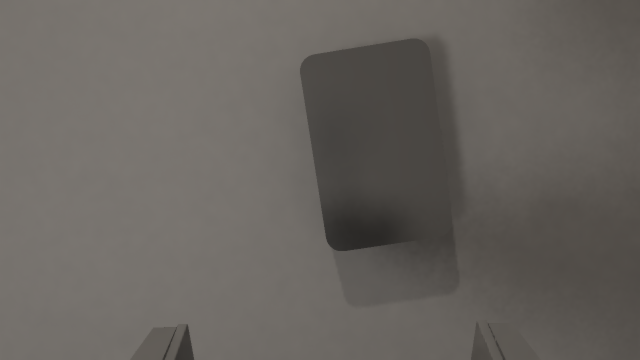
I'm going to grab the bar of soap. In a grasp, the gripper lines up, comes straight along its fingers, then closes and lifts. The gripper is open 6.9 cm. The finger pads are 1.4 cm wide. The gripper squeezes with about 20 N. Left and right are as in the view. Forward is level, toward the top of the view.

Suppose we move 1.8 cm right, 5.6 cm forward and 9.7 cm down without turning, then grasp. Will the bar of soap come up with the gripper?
Yes.
